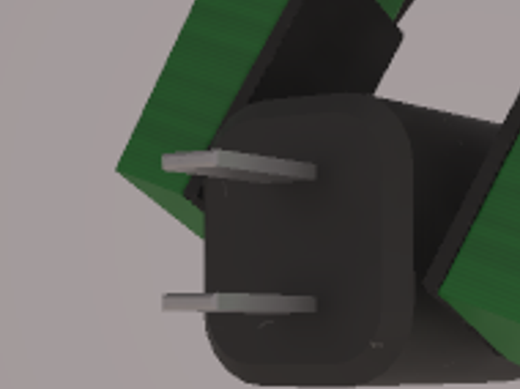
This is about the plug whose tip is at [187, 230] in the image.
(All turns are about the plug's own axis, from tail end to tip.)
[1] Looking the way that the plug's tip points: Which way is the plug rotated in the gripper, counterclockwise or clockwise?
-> Clockwise
